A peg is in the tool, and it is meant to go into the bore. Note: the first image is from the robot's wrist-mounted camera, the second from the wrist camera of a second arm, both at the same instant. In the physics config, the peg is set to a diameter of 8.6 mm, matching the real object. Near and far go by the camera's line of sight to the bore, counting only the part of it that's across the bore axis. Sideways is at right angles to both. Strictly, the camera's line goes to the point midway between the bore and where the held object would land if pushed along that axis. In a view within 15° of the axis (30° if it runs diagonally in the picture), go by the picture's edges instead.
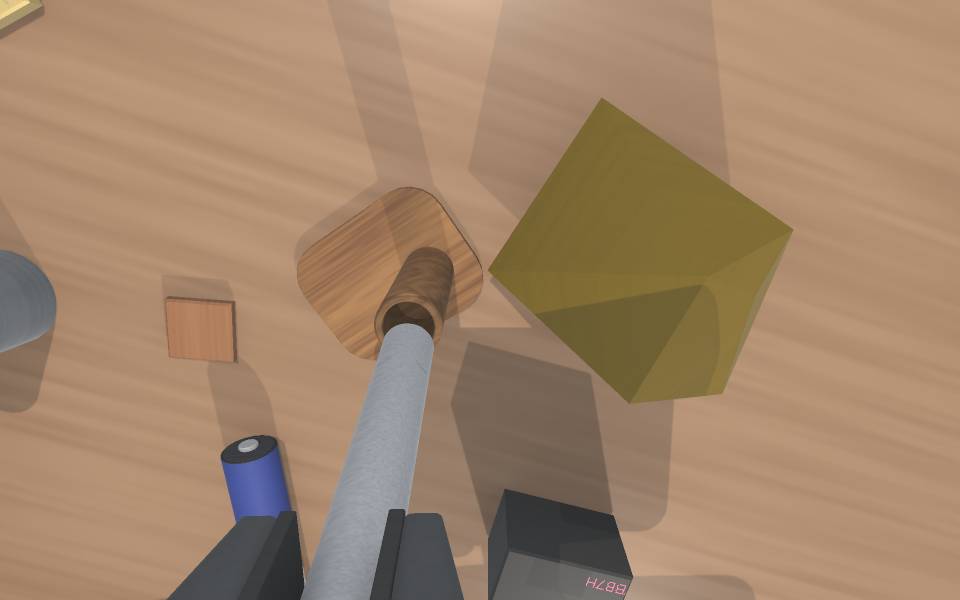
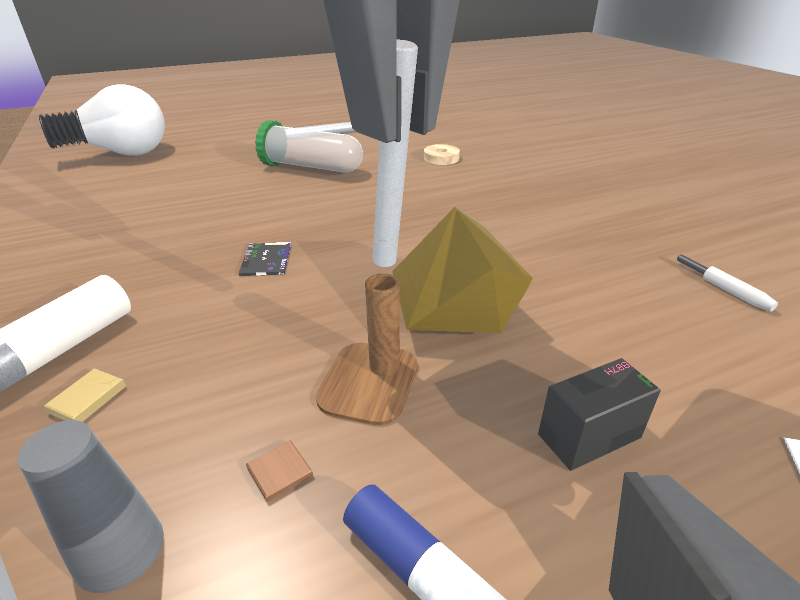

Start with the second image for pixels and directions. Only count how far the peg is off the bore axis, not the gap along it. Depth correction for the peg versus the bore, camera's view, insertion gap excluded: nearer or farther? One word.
nearer
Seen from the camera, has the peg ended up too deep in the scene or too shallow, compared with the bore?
Too deep
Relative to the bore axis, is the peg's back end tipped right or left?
right
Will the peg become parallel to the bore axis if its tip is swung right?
yes
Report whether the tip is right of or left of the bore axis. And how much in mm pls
1.0 mm right
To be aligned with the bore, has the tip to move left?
yes
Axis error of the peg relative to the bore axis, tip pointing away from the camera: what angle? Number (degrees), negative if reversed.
6
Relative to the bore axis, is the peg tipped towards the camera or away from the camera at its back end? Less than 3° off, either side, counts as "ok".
towards
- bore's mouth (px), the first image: (408, 327)
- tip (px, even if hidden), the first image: (408, 344)
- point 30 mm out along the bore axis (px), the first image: (381, 400)
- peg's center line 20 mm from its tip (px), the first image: (392, 414)
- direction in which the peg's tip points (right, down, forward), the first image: [0.01, -0.42, 0.91]
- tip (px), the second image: (384, 260)
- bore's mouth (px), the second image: (382, 282)
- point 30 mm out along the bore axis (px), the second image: (379, 207)
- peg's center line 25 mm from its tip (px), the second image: (389, 200)
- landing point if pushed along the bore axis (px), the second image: (384, 281)
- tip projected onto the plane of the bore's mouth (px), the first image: (414, 327)
